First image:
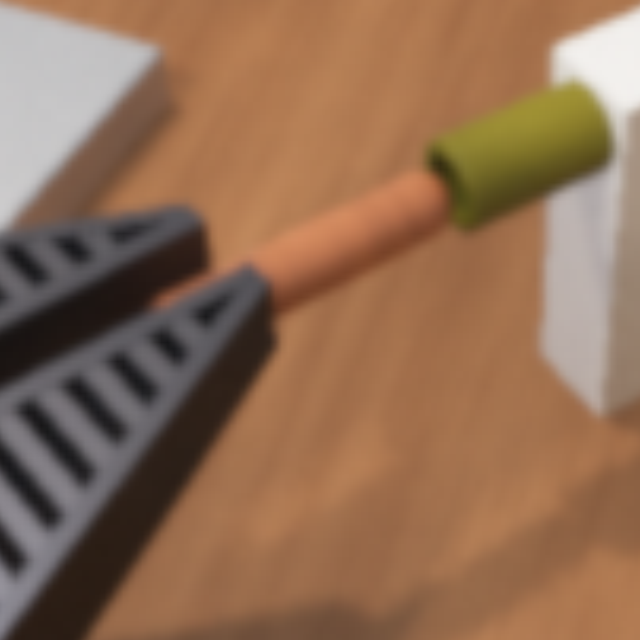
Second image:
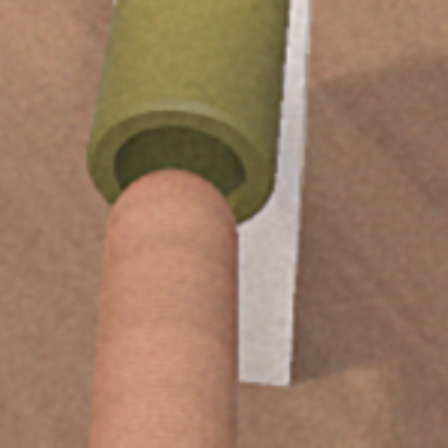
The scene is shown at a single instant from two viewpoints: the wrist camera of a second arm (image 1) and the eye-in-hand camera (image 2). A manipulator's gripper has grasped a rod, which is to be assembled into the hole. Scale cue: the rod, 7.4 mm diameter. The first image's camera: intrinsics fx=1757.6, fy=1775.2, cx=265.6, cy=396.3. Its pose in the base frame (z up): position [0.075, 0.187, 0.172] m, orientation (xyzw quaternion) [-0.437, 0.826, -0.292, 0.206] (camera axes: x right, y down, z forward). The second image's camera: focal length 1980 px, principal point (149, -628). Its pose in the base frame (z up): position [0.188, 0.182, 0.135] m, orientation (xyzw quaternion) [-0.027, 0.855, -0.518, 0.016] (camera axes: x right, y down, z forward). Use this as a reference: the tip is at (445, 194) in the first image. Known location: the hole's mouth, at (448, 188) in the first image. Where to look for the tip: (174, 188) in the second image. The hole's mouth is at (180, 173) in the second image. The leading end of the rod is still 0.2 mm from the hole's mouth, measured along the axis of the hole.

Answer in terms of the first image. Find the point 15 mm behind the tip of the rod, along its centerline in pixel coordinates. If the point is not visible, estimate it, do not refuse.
(332, 251)

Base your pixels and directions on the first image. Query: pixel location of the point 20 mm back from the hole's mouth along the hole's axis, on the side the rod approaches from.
(288, 260)

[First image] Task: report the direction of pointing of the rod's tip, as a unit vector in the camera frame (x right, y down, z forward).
[0.83, -0.44, 0.33]

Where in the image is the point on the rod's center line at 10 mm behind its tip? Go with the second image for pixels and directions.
(167, 342)

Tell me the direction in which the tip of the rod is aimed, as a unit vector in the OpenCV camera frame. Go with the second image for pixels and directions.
[0.05, -0.44, 0.90]

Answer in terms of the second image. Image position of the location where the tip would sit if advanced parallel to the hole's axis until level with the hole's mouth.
(174, 185)

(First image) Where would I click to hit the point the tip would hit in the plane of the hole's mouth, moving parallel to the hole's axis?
(447, 193)

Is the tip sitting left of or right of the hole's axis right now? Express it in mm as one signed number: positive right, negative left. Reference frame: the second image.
0

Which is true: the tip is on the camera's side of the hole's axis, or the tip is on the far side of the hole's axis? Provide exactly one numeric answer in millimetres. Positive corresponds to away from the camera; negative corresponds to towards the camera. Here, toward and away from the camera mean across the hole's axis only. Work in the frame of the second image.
1

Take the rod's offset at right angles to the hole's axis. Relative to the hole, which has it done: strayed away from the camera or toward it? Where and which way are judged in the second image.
away

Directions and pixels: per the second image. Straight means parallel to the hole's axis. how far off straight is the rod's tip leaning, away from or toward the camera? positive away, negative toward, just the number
+2°

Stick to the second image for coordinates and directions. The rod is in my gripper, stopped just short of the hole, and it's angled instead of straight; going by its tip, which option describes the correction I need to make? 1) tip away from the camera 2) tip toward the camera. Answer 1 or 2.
2

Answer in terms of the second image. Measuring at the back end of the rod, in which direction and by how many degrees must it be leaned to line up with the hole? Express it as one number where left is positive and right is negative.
+4°

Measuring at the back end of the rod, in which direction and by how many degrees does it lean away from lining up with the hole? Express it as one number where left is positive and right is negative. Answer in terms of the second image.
-4°
